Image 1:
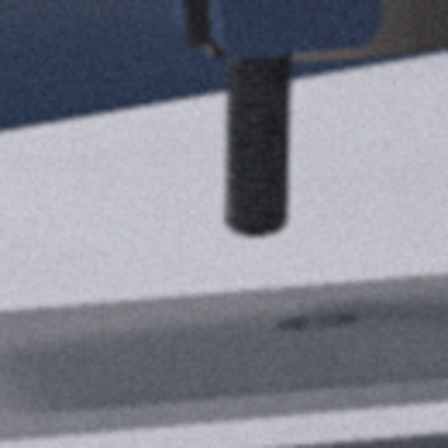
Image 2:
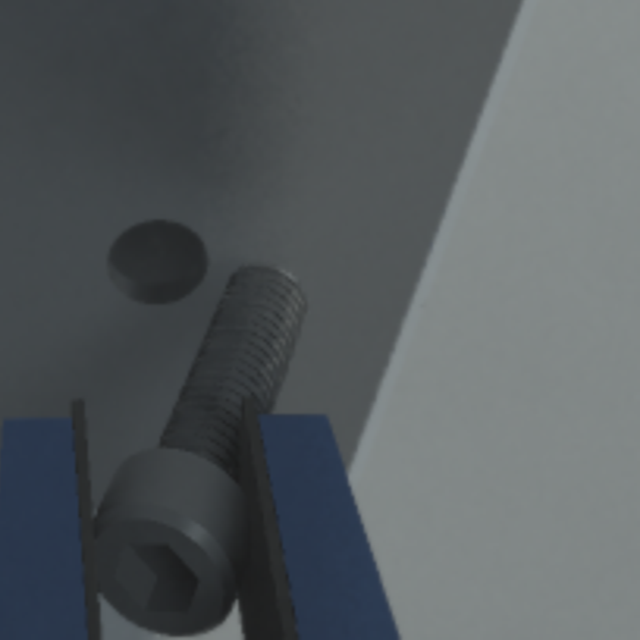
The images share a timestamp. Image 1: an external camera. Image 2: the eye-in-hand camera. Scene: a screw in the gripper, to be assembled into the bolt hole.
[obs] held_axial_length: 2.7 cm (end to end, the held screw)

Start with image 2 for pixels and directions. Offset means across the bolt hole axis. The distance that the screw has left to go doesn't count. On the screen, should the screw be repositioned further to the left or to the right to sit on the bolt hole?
It should be repositioned further to the left.
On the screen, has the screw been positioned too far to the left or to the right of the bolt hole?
It has been positioned too far to the right.
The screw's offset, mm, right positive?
7 mm
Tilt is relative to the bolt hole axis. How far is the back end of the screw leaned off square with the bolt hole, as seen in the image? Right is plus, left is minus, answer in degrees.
-21°
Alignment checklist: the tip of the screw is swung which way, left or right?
right
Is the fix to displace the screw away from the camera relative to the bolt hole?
Yes
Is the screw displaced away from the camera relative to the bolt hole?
No
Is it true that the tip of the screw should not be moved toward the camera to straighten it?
No
